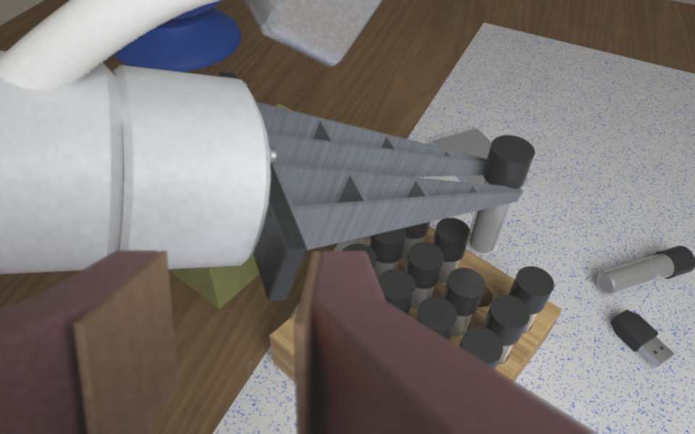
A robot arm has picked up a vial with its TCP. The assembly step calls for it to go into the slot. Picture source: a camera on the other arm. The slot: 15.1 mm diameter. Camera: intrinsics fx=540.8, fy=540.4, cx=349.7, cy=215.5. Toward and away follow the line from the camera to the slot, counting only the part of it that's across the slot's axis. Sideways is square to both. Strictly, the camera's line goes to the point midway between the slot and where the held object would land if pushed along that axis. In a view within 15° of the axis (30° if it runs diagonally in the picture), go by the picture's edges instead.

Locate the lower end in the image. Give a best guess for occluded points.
(481, 245)

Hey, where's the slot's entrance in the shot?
(478, 294)

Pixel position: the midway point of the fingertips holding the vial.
(507, 181)

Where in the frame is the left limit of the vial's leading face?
(468, 240)

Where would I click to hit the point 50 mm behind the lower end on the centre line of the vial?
(507, 163)

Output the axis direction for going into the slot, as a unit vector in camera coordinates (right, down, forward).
[-0.04, 0.69, 0.72]

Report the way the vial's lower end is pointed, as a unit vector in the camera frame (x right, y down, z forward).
[-0.04, 0.69, 0.72]

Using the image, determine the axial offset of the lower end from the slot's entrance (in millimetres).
37.2 mm

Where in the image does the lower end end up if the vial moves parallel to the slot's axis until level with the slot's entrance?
(466, 292)

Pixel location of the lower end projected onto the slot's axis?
(494, 247)

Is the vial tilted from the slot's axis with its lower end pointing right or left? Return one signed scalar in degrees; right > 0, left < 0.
0.0
